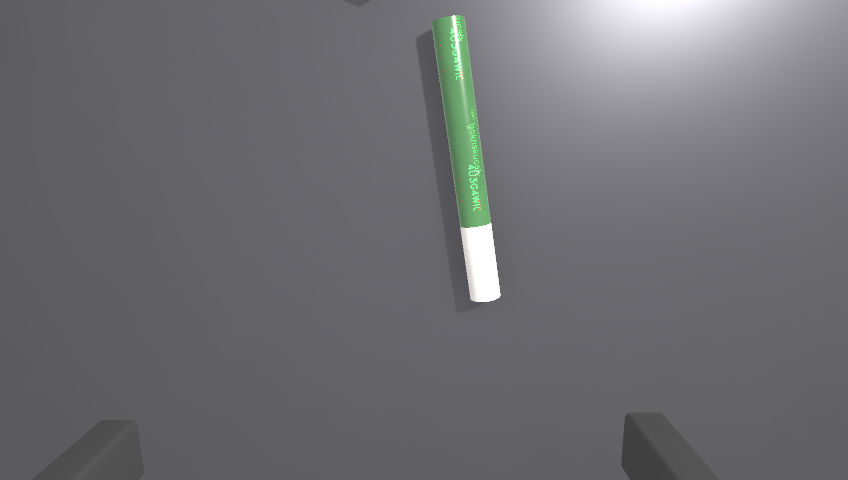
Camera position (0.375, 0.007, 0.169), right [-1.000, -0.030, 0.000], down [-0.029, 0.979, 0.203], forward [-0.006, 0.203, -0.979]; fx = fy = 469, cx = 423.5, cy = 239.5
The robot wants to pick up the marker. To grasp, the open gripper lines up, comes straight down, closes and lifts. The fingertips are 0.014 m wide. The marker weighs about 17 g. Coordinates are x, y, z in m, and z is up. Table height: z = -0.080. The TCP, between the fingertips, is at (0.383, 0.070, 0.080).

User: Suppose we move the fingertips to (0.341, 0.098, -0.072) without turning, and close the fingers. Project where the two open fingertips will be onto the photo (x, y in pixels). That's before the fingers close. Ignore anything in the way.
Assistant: (386, 318) and (576, 315)

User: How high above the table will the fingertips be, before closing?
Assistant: 0.008 m

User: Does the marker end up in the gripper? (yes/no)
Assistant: no

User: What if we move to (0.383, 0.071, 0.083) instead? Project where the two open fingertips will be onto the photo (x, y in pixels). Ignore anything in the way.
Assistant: (131, 462) and (629, 455)

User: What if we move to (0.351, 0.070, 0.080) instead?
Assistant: (288, 450) and (767, 443)
